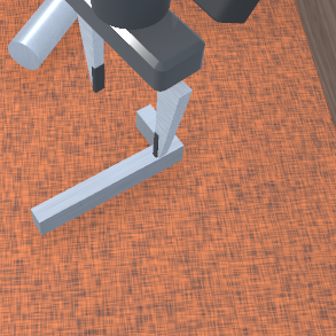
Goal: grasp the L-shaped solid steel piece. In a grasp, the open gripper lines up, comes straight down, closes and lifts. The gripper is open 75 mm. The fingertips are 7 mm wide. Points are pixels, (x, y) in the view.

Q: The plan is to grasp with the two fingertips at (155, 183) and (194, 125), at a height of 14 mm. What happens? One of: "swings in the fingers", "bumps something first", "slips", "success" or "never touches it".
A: slips
